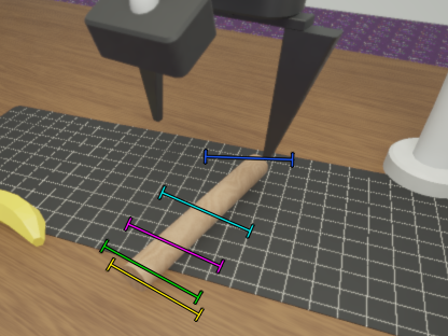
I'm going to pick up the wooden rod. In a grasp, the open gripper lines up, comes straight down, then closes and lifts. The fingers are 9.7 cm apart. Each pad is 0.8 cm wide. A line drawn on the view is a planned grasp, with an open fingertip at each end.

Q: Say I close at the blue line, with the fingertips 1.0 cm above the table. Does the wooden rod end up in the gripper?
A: No.
